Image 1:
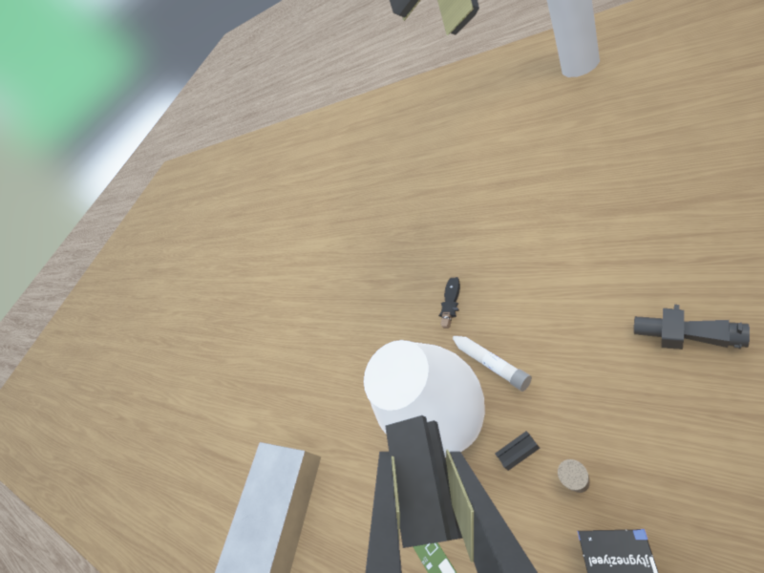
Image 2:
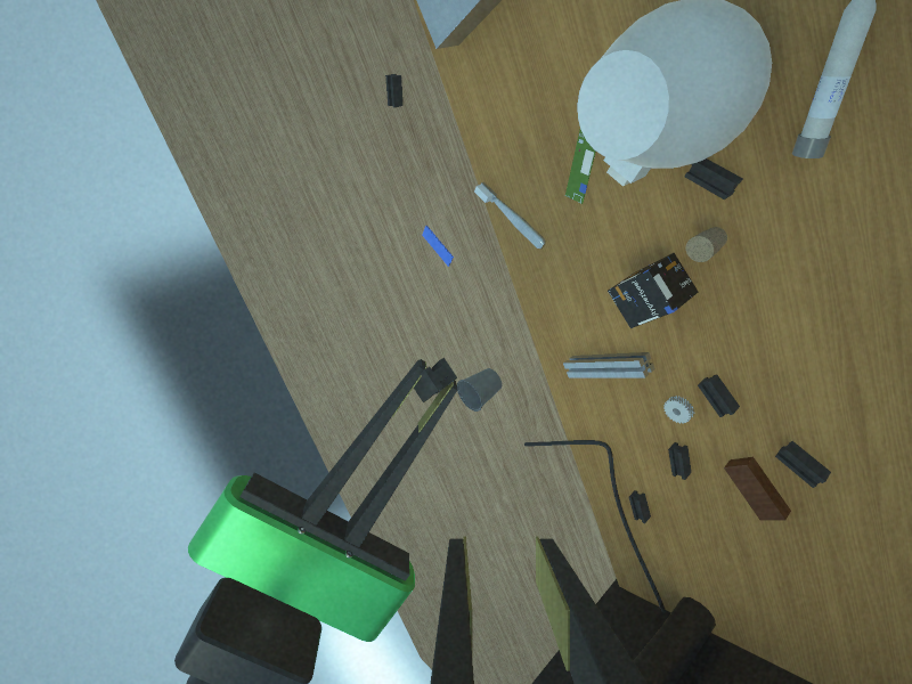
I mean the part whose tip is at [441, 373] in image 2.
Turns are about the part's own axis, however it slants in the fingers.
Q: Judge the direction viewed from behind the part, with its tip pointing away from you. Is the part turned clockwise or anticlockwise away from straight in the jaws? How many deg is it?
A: 29.2° anticlockwise

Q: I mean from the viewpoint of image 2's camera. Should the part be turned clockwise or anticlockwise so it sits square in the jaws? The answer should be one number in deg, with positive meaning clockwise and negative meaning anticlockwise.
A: -29.2

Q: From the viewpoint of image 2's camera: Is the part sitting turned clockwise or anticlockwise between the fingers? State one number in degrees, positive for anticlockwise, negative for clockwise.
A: -29.2

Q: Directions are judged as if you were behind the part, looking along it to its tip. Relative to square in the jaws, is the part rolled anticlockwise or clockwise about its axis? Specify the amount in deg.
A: 29.2° anticlockwise
